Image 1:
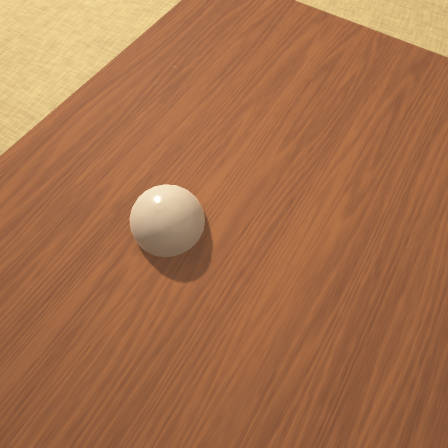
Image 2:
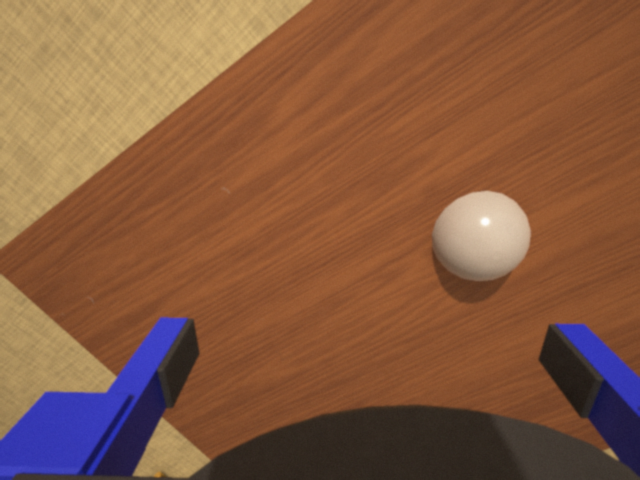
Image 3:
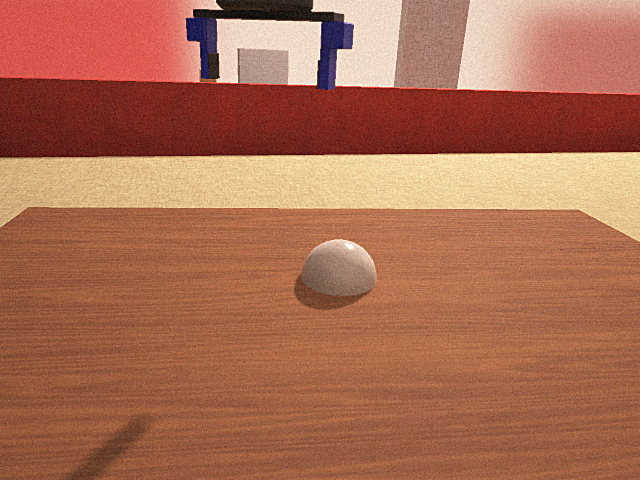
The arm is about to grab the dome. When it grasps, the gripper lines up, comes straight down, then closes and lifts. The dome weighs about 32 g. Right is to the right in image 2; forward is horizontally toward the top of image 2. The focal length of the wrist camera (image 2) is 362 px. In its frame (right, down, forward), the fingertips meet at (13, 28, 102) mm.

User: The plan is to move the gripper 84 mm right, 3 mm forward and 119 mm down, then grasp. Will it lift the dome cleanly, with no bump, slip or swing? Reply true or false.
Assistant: false

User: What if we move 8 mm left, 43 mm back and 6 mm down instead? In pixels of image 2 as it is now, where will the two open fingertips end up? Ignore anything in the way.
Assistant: (196, 425) and (477, 432)

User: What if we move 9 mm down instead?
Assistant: (206, 317) and (527, 322)

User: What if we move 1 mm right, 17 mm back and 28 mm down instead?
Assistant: (232, 324) and (493, 329)

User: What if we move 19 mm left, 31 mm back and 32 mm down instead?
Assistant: (187, 344) and (430, 349)

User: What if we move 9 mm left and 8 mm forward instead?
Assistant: (161, 313) and (514, 318)

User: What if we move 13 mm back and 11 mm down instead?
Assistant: (214, 346) and (513, 352)

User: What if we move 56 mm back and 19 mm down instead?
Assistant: (233, 417) and (480, 423)

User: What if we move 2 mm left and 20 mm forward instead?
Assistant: (180, 274) and (555, 278)
